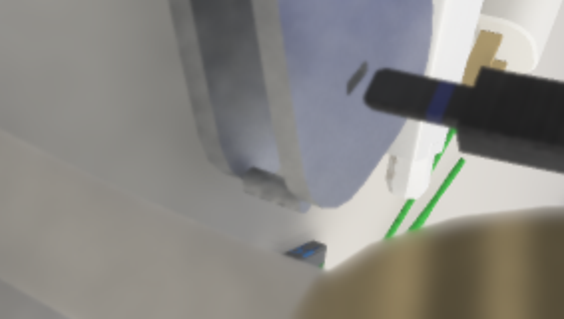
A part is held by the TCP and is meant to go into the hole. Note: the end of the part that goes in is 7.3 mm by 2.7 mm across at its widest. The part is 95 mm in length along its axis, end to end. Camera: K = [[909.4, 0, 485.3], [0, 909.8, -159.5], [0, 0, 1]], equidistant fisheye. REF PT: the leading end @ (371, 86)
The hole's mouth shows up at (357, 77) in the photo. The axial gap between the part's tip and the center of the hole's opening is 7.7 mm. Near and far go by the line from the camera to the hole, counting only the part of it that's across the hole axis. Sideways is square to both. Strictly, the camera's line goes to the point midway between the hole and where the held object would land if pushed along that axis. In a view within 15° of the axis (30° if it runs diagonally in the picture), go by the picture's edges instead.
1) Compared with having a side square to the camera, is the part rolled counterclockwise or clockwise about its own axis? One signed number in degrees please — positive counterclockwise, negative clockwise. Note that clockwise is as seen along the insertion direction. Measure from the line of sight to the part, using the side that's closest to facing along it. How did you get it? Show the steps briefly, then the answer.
Across its leading end, its midline runs from (363, 101) to (378, 72)
Square to the camera, that would run from (366, 105) to (375, 67)
So it's rolled about 35° clockwise
Final answer: -35

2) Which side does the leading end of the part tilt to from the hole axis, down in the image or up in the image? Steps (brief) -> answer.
Leading end at (371, 86)
20 mm back along its center line: (497, 114)
If it were straight, that would be at (495, 118)
The difference has a component of 4.6 px up in the image
At about 6.84 px/mm, that's 4.6 / 6.84 = 0.7 mm
Its rear end leans asin(0.7 / 20) = 2° that way, so its leading end points down in the image
Final answer: Down

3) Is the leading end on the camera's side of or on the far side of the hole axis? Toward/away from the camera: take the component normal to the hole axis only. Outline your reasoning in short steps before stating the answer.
Leading end at (371, 86), hole at (357, 77)
Gap along the axis ≈ 7.7 mm
Pushed straight in, it lands at (326, 74)
Its miss has a component of 30.0 px towards the camera
Scale that way ≈ 2.6 px/mm
Offset = 30.0 / 2.6 = 11.5 mm
Final answer: Camera's side

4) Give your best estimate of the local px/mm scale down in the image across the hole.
6.0

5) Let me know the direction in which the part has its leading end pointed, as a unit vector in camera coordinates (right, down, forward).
[-0.95, -0.12, 0.28]

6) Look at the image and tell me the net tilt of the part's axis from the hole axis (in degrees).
3
